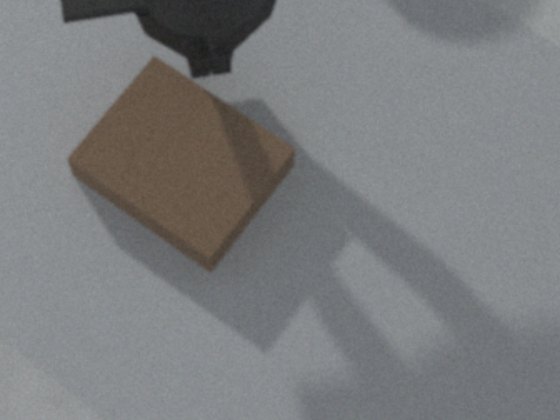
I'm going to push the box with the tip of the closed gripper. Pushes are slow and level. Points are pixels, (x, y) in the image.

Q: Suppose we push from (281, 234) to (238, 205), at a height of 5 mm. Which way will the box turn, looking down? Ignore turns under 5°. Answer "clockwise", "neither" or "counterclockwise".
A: neither

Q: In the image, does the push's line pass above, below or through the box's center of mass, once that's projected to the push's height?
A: Through it

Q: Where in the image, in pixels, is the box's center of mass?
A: (181, 162)

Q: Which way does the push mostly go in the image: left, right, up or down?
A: left
